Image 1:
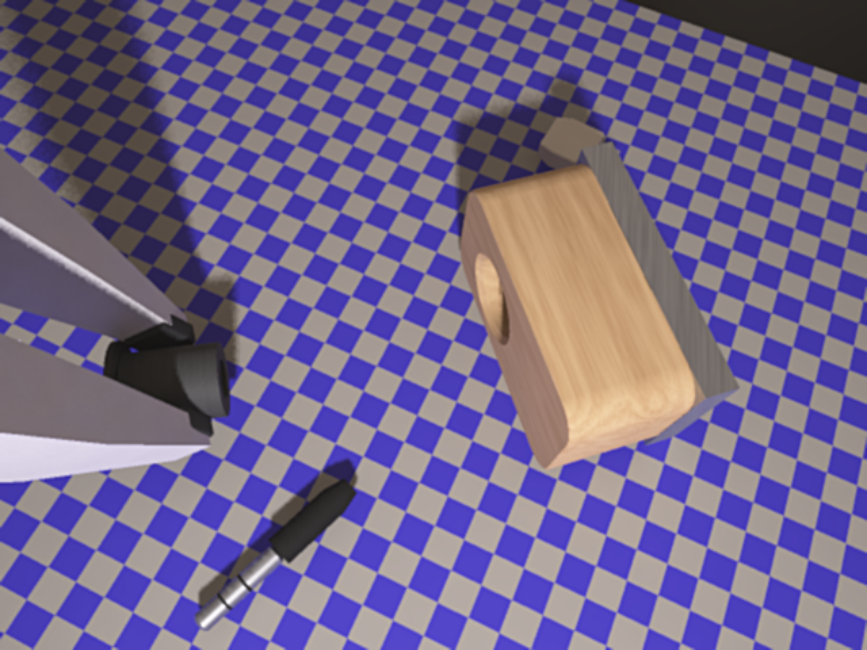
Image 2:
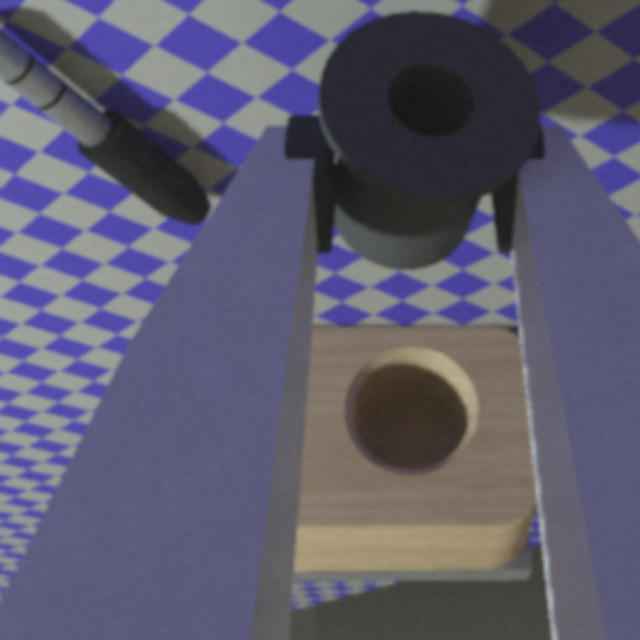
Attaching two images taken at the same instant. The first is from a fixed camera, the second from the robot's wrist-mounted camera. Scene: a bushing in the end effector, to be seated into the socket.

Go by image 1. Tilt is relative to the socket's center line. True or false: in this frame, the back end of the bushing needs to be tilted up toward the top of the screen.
False
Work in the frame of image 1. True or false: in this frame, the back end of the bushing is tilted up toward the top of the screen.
True
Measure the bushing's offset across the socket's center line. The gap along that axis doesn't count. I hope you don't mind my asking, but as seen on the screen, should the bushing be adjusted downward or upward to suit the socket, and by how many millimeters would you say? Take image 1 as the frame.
Upward, 2.5 mm
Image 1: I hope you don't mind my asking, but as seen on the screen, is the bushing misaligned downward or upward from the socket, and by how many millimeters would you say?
Downward, 2.5 mm
